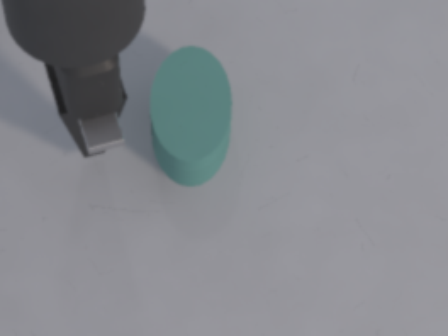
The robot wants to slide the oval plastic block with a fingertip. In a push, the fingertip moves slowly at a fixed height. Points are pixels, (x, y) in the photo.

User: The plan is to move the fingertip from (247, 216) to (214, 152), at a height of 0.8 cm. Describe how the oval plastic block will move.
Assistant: It slides along with almost no turn.
